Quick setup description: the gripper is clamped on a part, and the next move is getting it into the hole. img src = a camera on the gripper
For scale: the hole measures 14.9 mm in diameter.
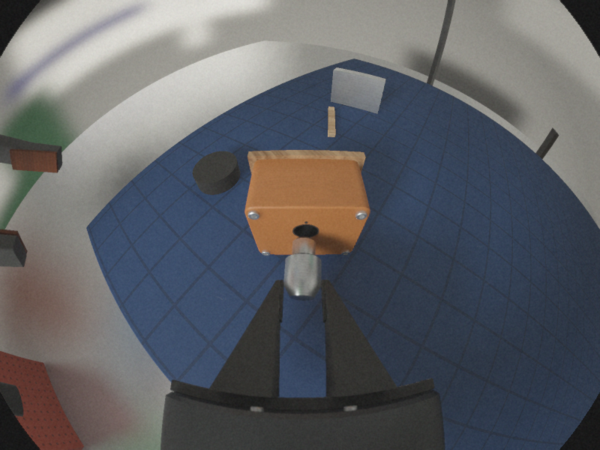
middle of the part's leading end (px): (304, 240)
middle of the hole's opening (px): (305, 231)
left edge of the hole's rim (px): (293, 231)
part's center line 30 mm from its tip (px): (302, 287)
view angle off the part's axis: 62 degrees
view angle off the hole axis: 60 degrees
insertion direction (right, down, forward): [0.00, -0.85, 0.53]
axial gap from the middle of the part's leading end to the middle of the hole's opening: 4.6 mm
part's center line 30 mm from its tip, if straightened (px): (304, 287)
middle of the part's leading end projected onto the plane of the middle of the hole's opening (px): (304, 233)
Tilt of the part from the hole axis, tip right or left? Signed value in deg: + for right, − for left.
2
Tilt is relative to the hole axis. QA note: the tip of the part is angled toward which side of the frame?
Right
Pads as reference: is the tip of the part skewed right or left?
right
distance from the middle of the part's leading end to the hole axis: 3.2 mm
